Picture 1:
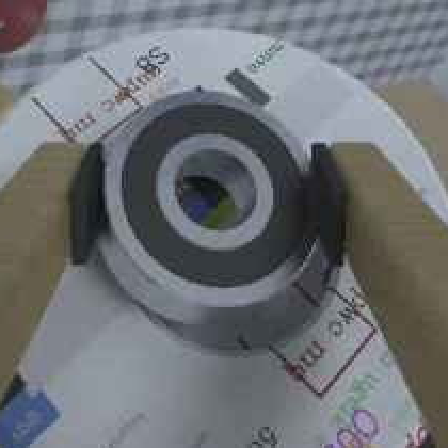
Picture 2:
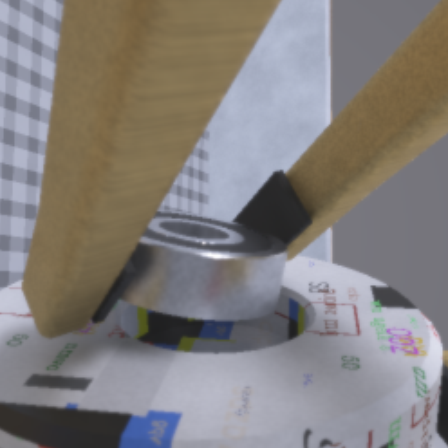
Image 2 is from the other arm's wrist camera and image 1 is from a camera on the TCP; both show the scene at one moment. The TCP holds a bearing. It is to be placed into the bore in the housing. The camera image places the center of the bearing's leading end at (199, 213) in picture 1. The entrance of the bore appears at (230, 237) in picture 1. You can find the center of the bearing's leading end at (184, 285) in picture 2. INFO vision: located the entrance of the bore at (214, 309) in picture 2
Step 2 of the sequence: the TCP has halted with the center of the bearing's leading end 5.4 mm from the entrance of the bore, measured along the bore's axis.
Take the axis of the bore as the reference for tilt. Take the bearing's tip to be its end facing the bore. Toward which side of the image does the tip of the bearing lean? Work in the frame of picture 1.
Left
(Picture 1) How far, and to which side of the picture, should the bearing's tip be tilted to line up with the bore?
11° to the right
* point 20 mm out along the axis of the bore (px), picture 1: (242, 183)
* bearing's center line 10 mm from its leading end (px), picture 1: (215, 189)
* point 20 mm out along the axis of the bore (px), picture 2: (213, 205)
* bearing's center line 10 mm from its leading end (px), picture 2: (193, 232)
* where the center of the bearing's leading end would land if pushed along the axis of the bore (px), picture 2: (185, 313)
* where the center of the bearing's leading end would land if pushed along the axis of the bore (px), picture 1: (198, 226)
